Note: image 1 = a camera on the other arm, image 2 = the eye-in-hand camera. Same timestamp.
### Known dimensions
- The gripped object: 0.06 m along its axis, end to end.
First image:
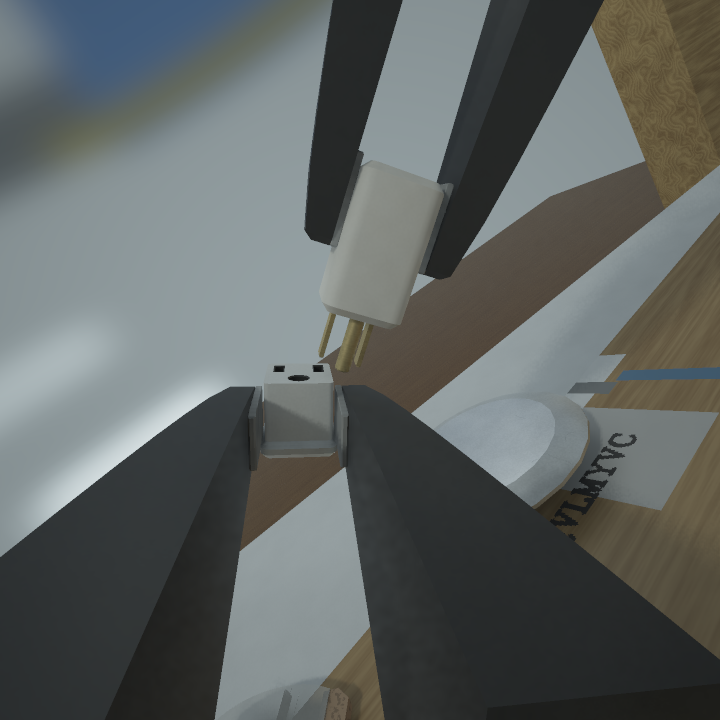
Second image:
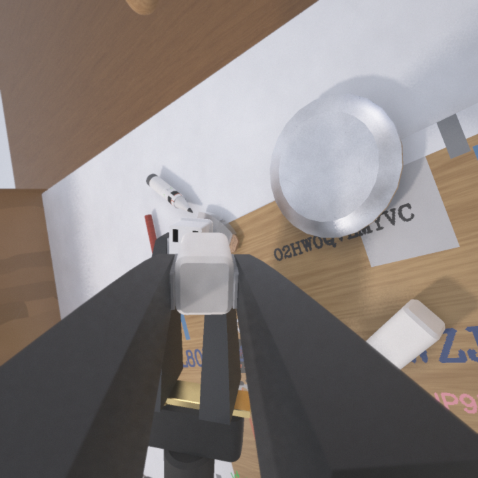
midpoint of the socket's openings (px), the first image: (298,372)
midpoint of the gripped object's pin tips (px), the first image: (340,364)
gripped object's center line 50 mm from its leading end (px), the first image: (388,209)
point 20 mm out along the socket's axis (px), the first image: (298,310)
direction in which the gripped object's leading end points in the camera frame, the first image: [-0.30, 0.92, 0.24]
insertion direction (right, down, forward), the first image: [-0.03, 0.97, 0.25]
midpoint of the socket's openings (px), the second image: (185,244)
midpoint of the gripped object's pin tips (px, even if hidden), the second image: (204,246)
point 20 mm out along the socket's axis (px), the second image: (173,253)
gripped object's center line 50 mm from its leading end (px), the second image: (204,278)
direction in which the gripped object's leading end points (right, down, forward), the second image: [-0.10, -0.28, 0.96]
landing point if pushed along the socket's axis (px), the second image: (205,245)
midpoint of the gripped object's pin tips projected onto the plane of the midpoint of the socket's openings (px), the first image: (339,371)
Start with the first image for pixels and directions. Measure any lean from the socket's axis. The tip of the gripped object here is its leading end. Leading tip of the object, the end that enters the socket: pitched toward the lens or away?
Away
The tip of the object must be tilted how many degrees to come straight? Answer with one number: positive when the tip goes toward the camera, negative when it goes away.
+2°
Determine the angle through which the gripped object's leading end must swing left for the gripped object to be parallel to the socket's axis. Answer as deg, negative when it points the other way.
-15
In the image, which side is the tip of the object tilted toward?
Left
